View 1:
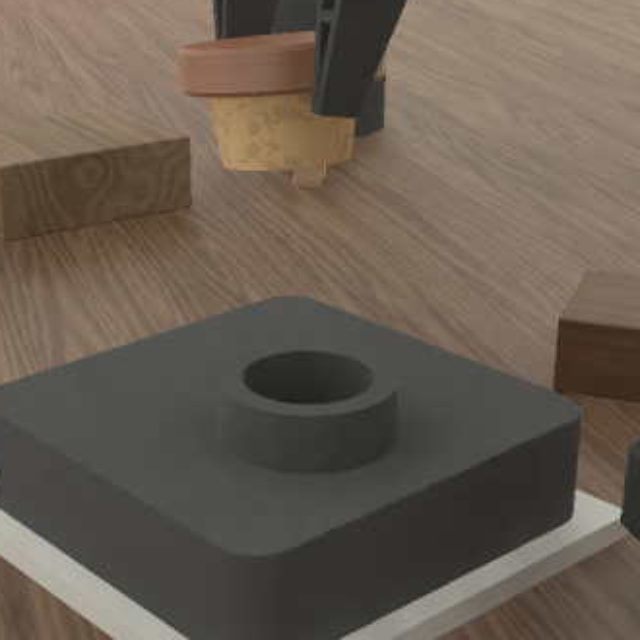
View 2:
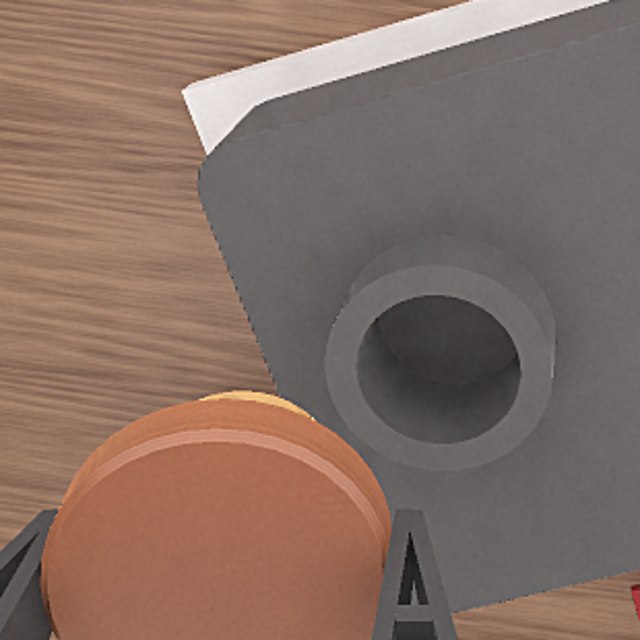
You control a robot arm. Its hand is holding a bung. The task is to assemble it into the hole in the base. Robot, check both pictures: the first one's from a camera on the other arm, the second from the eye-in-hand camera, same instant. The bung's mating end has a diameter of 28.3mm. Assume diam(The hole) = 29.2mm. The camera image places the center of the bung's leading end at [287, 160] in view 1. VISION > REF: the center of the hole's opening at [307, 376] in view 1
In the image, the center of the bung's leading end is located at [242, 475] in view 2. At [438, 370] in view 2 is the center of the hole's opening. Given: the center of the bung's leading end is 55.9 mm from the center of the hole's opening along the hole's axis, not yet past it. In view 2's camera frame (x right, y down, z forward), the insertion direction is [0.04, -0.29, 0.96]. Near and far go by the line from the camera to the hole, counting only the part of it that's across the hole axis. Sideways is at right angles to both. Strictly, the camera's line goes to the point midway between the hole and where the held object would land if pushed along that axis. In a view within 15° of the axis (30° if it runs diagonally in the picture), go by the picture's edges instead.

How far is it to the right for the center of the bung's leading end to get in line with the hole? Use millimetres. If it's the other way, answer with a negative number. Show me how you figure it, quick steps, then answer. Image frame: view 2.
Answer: Leading end at [242, 475], hole at [438, 370]
Gap along the axis ≈ 55.9 mm
Pushed straight in, it lands at [330, 296]
Its miss has a component of 126.9 px to the left
Scale that way ≈ 5.73 px/mm
Offset = 126.9 / 5.73 = 22.1 mm
Answer: 22.1

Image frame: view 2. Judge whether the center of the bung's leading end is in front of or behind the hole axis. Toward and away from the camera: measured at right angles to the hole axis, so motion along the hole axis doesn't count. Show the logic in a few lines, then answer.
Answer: View 2: leading end at [242, 475], hole at [438, 370]
View 1: leading end at [287, 160], hole at [307, 376]
Let g be the gap along the axis, d the offset away from view 2's camera, and s the offset to the right in view 2
s ≈ -22.2 mm
In view 2 it looks 19.3 mm out along the axis: 0.48 g + 0.87 d + 0.09 s = 19.3
In view 1 it looks 41.8 mm out along the axis: 0.91 g + 0.04 d + 0.4 s = 41.8
Solving: g = 56.0 mm, d = -6.4 mm
Answer: in front

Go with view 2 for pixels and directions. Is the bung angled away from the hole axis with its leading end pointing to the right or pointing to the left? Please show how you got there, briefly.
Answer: Leading end at [242, 475]
20 mm back along its center line: [221, 569]
If it were straight, that would be at [195, 570]
The difference has a component of 24.1 px to the right
At about 8.63 px/mm, that's 24.1 / 8.63 = 2.8 mm
Its back end leans asin(2.8 / 20) = 8° that way, so its leading end points to the left
Answer: left

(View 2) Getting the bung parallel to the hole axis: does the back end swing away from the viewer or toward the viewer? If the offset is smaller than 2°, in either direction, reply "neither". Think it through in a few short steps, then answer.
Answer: If it were straight, the bung would be seen about 36° from end-on
It's seen about 33° from end-on
Its back end leans 36 - 33 = 3° toward the viewer, so its leading end points away from the viewer
Answer: away

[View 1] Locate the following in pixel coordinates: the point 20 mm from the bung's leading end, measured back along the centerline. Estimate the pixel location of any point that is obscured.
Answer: [280, 55]

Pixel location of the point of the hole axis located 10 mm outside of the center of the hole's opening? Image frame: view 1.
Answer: [308, 335]

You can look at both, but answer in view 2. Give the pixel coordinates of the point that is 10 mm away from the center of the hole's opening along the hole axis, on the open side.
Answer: [431, 399]

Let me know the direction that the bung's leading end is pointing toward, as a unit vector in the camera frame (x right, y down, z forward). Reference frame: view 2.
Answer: [-0.11, -0.29, 0.95]

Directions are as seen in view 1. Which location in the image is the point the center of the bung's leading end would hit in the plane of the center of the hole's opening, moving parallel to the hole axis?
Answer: [286, 420]

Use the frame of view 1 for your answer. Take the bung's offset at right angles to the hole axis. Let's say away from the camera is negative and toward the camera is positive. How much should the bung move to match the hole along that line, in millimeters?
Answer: -22.7 mm

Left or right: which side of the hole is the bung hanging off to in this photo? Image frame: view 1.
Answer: left
